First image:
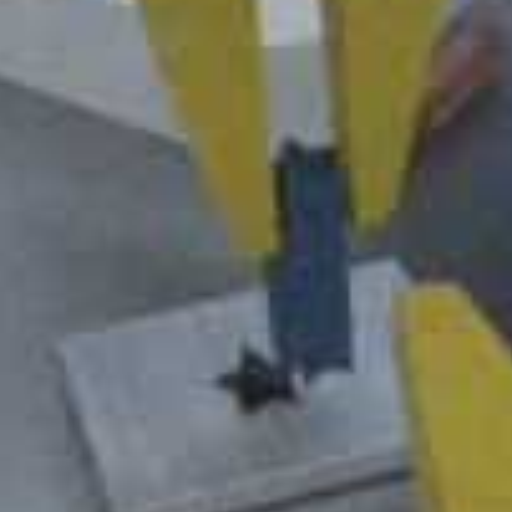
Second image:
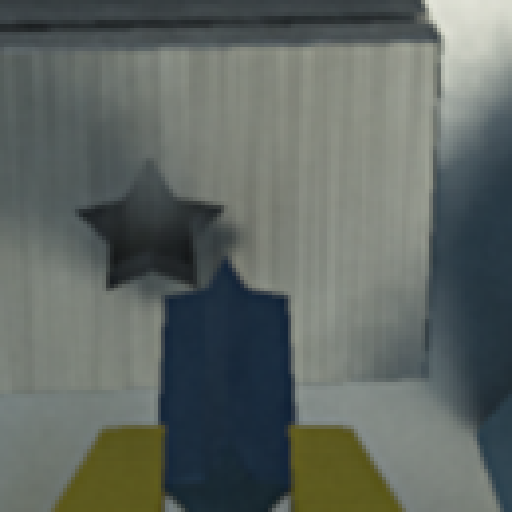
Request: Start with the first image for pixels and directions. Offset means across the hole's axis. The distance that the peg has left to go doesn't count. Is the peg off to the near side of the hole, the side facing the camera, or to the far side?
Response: near
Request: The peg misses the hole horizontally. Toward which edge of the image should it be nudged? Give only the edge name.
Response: left
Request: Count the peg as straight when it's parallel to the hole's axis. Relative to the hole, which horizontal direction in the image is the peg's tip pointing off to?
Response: Right
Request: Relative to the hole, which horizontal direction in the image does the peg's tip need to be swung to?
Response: Left
